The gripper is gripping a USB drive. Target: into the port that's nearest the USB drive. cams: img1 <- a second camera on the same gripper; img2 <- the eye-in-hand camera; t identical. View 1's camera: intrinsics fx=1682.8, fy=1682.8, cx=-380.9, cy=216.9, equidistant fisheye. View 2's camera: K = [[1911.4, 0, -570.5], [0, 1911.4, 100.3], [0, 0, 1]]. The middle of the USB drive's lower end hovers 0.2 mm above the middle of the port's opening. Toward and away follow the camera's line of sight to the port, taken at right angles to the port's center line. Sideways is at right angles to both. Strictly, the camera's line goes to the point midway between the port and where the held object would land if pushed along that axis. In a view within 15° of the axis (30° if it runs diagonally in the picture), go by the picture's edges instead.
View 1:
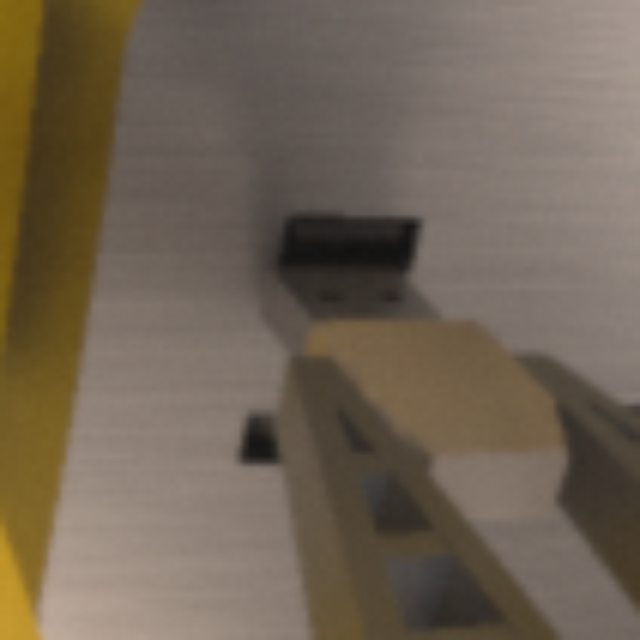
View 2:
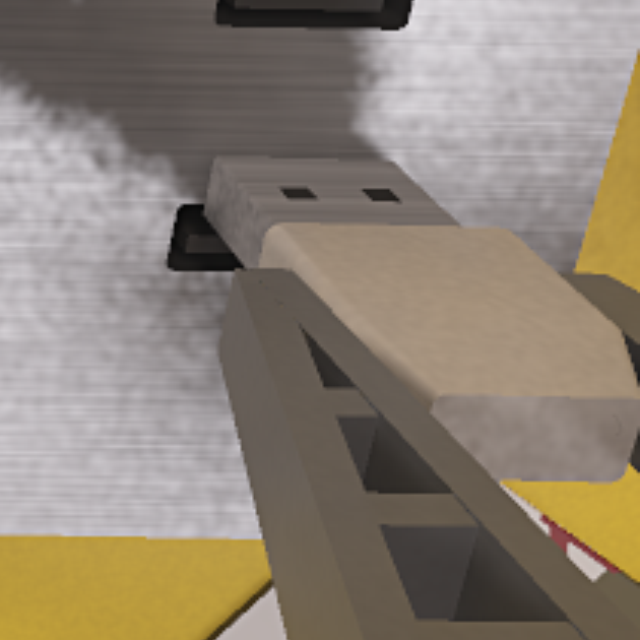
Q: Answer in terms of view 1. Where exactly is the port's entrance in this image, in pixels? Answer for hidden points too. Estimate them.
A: (350, 245)
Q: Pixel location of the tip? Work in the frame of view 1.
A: (327, 291)
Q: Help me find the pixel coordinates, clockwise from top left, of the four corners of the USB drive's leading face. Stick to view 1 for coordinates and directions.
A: (266, 266), (396, 266), (386, 316), (257, 317)
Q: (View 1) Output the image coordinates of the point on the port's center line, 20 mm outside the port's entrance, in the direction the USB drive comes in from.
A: (456, 360)
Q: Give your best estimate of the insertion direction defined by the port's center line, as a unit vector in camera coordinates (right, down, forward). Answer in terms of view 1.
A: [-0.01, -0.39, 0.92]
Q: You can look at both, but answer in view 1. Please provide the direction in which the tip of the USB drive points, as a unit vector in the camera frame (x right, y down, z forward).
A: [-0.02, -0.39, 0.92]
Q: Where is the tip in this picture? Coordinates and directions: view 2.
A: (296, 187)
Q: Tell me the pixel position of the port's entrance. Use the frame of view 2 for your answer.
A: (263, 239)
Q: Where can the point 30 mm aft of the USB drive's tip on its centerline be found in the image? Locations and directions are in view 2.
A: (526, 436)
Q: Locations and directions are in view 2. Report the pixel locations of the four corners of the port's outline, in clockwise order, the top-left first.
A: (177, 203), (364, 206), (348, 274), (164, 270)
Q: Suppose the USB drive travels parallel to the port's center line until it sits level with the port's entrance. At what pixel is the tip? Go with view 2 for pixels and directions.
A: (295, 185)
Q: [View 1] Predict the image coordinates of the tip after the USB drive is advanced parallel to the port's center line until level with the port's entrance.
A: (326, 290)
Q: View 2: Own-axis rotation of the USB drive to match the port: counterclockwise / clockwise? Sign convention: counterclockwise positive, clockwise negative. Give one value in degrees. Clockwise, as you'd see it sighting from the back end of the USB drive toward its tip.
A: 0
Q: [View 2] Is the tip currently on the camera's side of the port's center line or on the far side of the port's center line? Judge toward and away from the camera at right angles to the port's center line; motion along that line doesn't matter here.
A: camera's side
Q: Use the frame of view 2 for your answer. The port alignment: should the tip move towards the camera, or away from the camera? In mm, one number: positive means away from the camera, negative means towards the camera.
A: 1.8
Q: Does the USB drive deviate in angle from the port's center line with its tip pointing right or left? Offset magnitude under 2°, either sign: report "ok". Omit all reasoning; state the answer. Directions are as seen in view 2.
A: ok
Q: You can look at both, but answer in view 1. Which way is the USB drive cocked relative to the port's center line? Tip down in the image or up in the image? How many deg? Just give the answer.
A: down, 1°
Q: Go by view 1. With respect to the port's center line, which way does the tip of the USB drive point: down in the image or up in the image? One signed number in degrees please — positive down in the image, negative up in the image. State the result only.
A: 1
